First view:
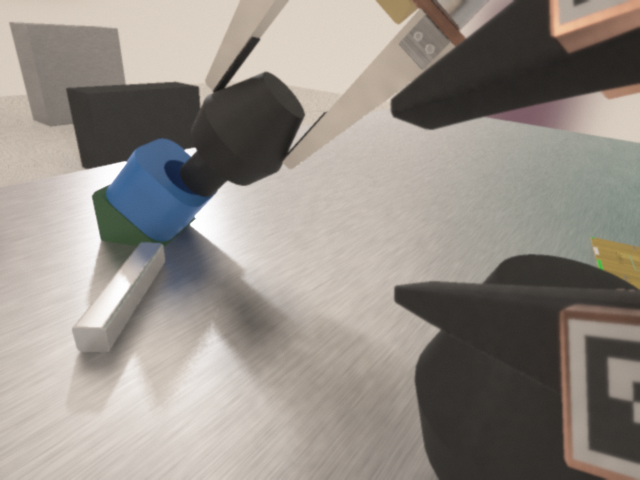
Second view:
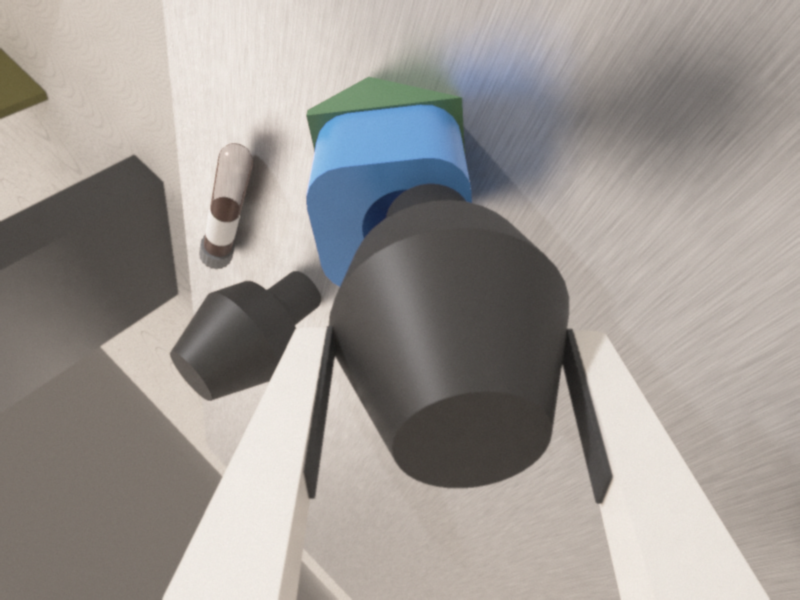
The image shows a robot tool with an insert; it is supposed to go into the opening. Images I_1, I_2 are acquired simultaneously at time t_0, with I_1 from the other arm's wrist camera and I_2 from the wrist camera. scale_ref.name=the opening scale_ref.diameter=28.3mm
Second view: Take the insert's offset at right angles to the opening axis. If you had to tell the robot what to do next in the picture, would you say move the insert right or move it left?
I'd say move it left.
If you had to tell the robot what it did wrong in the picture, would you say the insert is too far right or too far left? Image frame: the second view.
I'd say it's too far right.
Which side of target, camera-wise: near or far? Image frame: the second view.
Near.
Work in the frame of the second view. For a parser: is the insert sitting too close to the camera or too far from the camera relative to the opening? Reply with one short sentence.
It is too close to the camera.
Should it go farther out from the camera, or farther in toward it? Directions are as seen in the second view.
Farther out from the camera, 4.1 mm.
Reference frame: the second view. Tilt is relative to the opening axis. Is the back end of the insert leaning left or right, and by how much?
Right, 3.6°
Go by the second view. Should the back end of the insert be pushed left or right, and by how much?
Left, 3.6°
